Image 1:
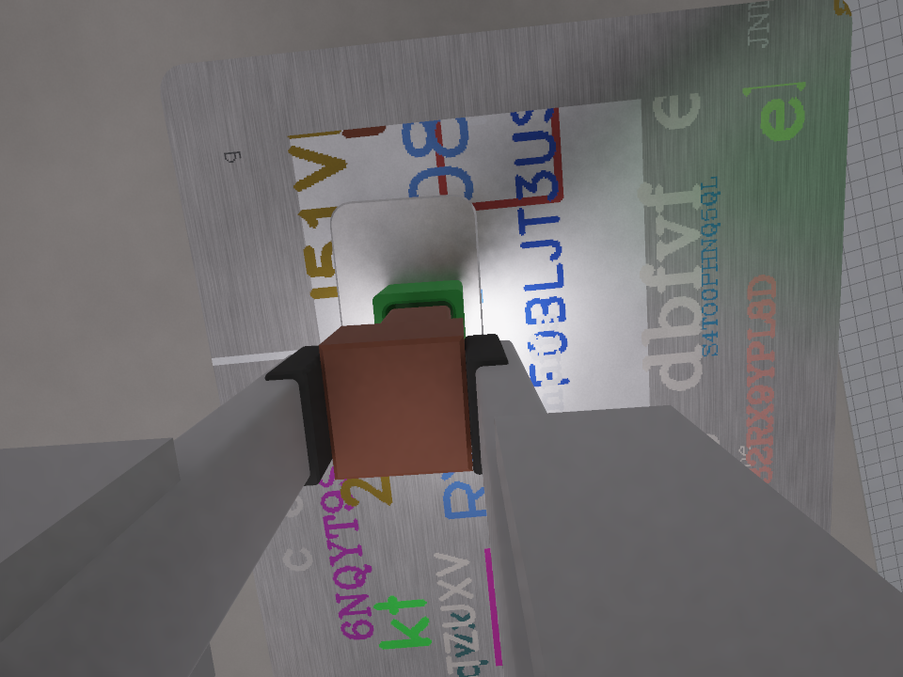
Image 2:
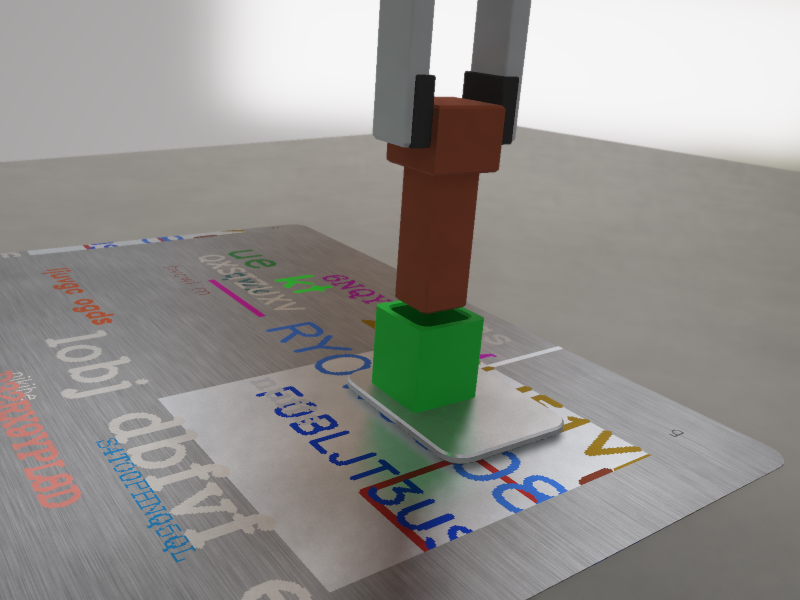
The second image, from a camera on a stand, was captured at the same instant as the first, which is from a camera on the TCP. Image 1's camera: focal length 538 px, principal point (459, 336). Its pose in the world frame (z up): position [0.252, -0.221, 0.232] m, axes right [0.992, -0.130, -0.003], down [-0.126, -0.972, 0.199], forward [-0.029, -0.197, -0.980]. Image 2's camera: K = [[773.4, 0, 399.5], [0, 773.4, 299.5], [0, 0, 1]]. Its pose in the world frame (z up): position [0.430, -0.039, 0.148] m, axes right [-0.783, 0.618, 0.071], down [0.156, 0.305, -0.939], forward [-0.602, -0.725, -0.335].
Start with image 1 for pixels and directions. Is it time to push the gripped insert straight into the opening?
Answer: Yes. It's lined up and straight, so push it straight in.
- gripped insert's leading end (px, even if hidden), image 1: (421, 336)
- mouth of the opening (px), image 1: (420, 336)
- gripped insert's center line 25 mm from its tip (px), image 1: (416, 352)
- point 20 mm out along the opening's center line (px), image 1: (416, 348)
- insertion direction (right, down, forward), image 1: [0.00, -0.20, 0.98]
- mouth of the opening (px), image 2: (429, 311)
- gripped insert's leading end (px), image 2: (430, 302)
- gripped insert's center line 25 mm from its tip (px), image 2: (435, 243)
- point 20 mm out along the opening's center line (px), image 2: (434, 264)
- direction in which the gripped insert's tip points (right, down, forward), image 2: [-0.07, 0.94, 0.34]
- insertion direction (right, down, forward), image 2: [-0.07, 0.94, 0.34]
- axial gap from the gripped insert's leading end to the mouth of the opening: 4 mm
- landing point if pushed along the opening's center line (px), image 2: (429, 312)
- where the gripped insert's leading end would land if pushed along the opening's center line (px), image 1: (422, 334)

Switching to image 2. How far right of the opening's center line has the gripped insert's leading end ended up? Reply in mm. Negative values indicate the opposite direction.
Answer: 0
